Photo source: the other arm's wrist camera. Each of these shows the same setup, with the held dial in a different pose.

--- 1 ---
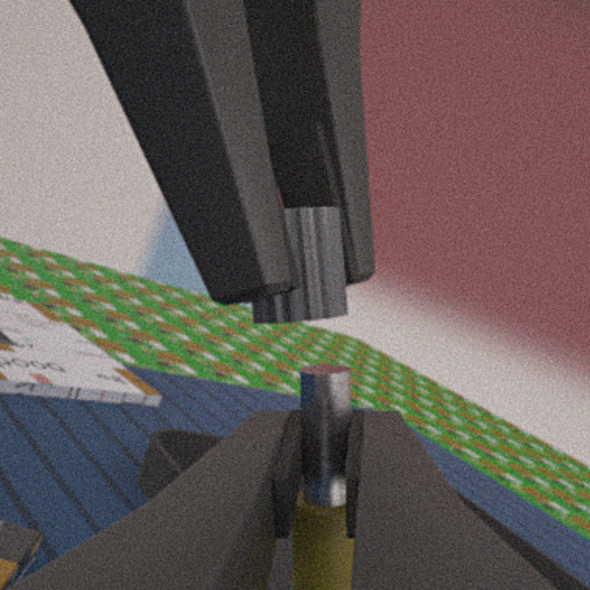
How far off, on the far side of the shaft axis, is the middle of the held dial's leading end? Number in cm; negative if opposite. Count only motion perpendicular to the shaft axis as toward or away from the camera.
-0.27

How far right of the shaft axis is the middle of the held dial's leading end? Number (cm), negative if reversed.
-0.39

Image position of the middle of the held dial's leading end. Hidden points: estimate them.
(301, 318)

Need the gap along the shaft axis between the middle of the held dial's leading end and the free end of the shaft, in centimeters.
0.94 cm

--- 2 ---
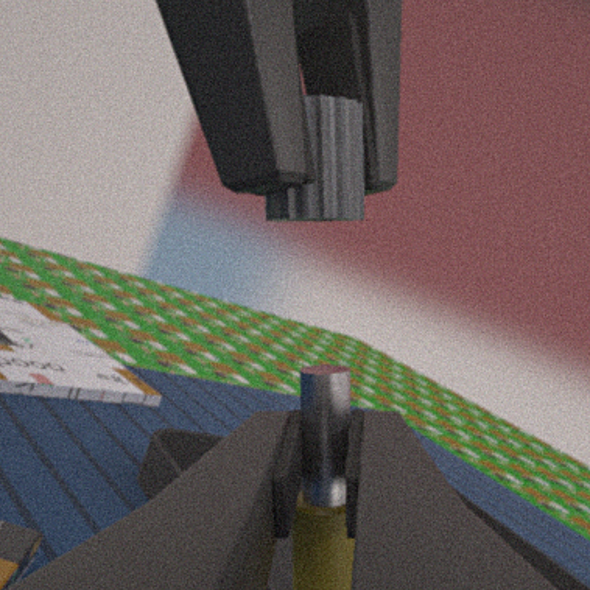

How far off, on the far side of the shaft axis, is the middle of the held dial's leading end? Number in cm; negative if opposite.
-0.39

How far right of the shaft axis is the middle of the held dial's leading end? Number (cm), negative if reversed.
-0.12

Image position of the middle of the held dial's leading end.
(315, 220)

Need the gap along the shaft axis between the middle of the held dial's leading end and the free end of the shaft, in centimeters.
2.56 cm

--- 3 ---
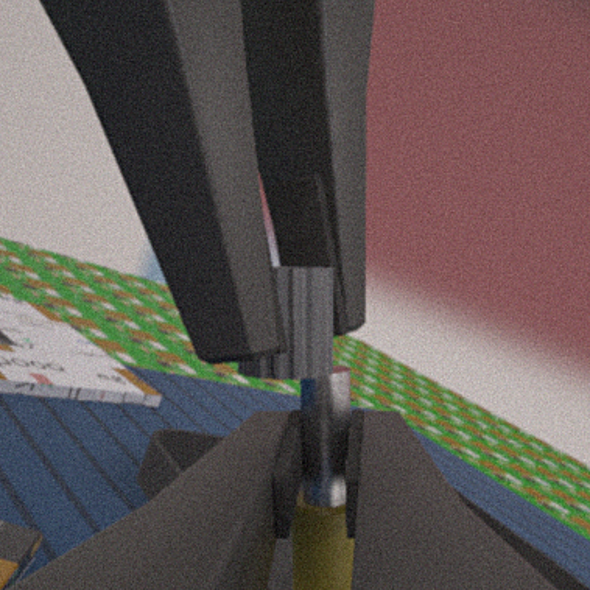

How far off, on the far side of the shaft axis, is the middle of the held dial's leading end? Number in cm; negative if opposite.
-0.37

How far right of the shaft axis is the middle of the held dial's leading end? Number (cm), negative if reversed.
-0.68

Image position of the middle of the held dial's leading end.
(285, 371)

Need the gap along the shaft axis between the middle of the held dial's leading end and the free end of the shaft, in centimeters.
0.04 cm

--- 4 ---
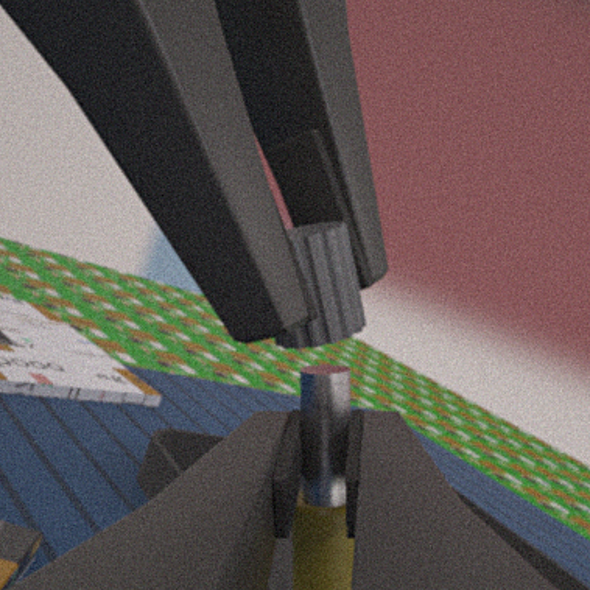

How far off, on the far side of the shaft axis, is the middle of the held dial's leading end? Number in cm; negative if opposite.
-0.12

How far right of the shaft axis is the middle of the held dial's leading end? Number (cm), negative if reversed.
-0.06

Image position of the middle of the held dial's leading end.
(321, 333)

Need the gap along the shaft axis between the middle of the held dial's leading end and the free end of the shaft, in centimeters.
0.65 cm

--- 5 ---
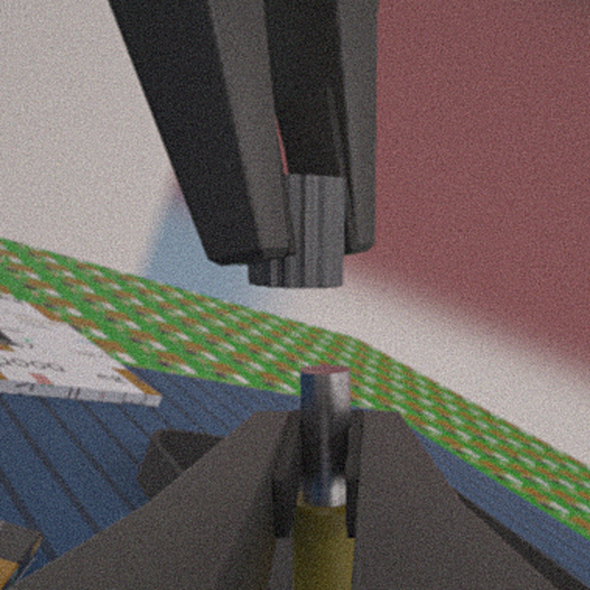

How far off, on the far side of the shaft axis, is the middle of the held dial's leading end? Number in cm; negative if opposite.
-0.05

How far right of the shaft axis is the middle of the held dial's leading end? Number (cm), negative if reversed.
-0.47

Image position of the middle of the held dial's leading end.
(295, 284)

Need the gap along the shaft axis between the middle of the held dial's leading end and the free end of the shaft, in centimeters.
1.50 cm

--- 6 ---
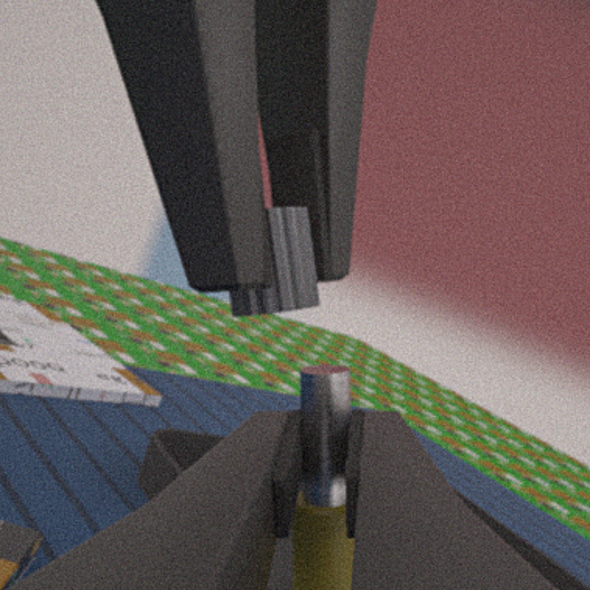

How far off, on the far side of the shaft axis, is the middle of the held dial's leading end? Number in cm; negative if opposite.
+0.79

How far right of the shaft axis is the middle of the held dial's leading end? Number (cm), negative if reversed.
-0.84

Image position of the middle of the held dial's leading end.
(276, 311)

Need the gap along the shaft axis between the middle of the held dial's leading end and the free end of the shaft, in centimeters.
0.95 cm

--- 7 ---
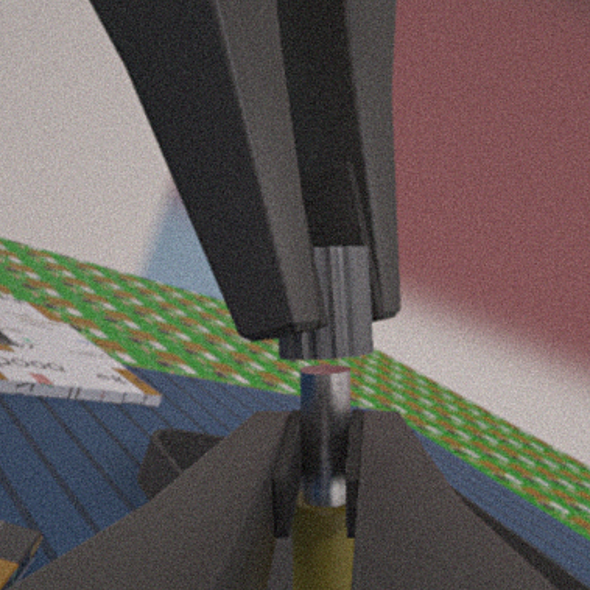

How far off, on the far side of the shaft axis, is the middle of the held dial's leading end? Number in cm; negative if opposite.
-0.43

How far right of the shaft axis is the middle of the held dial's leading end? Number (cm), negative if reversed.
+0.03

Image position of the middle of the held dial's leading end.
(326, 355)

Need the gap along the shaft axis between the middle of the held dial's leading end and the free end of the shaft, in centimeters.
0.33 cm

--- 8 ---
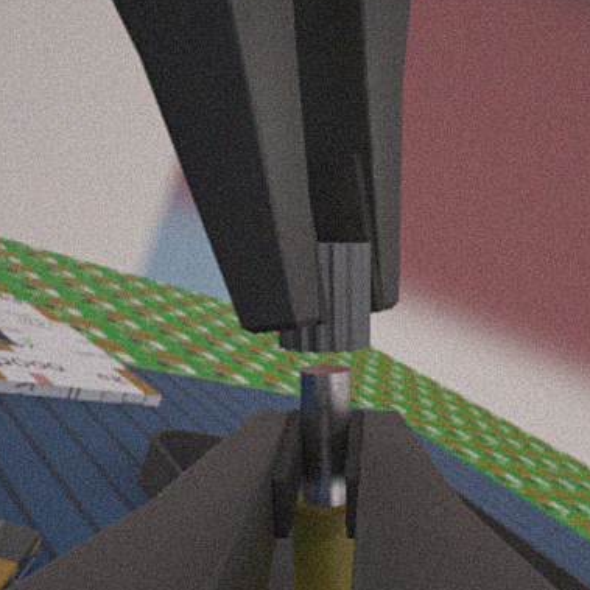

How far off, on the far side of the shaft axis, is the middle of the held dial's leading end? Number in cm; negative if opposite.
0.00

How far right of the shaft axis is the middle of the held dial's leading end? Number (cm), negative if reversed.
0.00

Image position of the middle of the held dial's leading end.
(324, 345)

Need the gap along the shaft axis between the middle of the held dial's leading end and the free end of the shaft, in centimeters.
0.42 cm
